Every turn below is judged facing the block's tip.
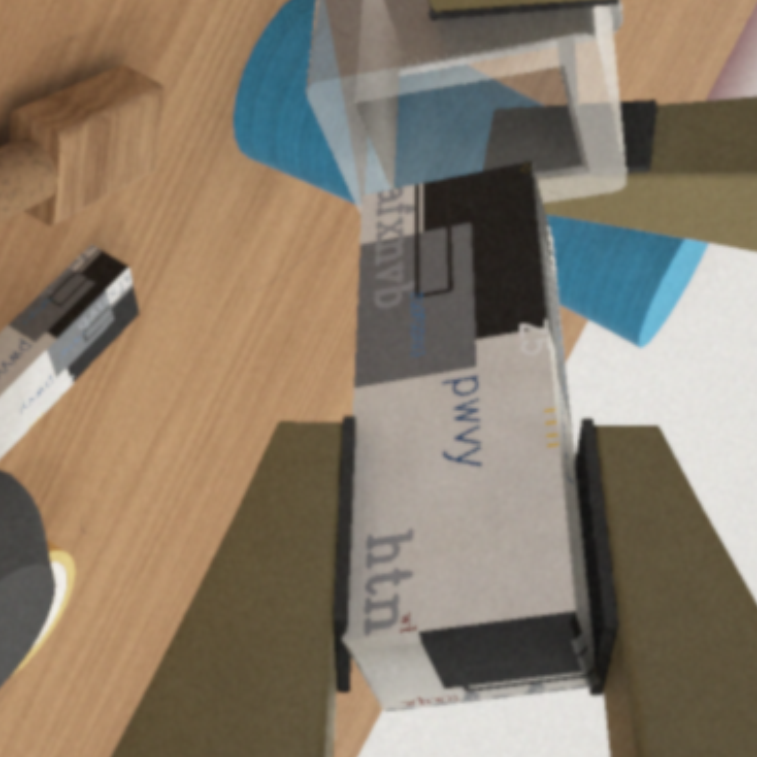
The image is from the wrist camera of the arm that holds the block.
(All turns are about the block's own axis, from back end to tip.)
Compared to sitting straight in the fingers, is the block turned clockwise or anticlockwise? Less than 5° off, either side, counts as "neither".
Clockwise

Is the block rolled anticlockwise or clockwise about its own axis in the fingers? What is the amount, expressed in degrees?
15° clockwise
